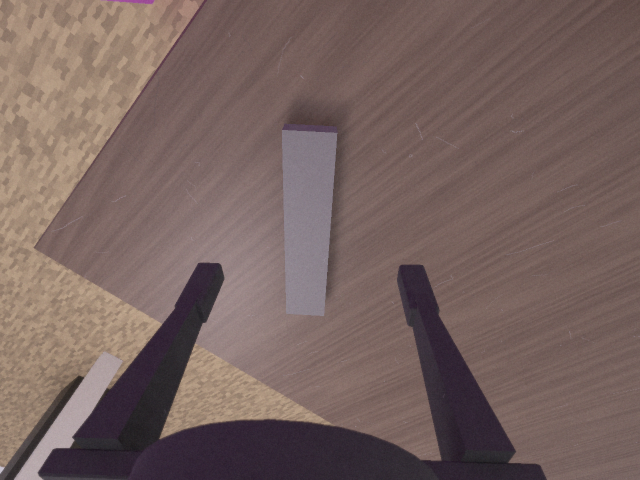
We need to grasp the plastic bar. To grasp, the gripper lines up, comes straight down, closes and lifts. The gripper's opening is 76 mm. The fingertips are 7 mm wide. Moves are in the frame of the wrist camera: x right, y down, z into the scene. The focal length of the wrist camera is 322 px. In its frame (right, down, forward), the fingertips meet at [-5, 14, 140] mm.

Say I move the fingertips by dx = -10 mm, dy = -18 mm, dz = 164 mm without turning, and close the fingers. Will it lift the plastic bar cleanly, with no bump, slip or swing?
Yes.

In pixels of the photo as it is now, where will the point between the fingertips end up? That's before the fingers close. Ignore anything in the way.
[304, 235]
